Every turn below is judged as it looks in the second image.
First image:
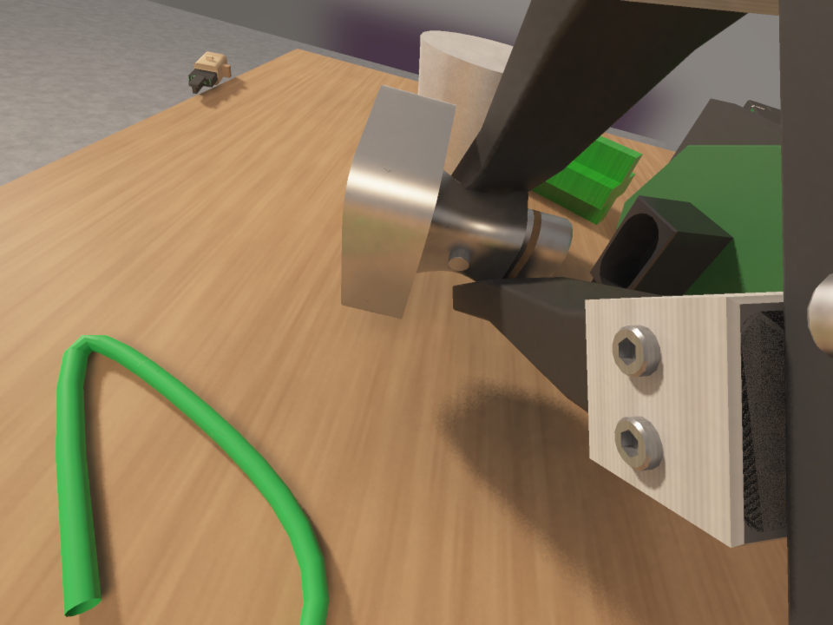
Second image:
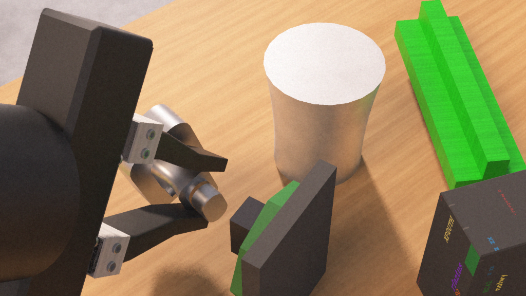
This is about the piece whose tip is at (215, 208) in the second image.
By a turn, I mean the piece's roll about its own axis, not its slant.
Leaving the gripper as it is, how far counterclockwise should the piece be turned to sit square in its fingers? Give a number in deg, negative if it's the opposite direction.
30.7
